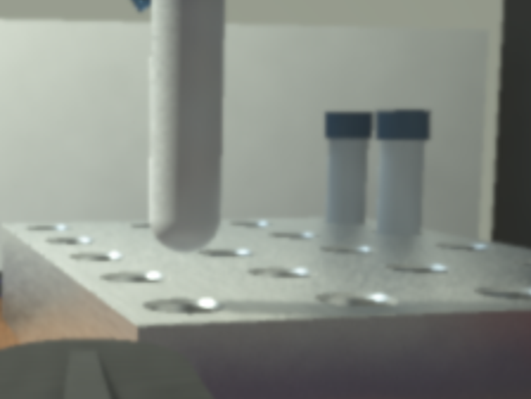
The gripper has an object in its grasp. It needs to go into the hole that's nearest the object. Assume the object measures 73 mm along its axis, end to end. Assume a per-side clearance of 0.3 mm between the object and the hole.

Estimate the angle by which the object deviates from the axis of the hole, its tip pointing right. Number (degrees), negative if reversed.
0
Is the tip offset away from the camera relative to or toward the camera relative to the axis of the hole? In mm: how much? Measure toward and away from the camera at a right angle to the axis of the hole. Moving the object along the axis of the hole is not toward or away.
Hard to tell from this view: probably between 0.0 mm and 11.0 mm away. A closer look or another angle would help.
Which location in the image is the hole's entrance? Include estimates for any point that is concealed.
(184, 305)
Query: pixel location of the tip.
(184, 252)
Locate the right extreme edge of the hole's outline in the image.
(222, 306)
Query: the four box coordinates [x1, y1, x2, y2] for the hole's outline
[147, 299, 222, 313]
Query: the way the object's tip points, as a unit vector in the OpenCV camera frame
[0.00, 0.99, 0.12]
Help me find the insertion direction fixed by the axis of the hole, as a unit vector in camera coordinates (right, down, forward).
[0.00, 0.99, 0.12]
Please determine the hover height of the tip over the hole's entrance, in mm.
10.4 mm
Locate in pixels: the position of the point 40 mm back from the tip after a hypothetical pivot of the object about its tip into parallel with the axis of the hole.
(187, 48)
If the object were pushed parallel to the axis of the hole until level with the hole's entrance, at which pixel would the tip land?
(183, 304)
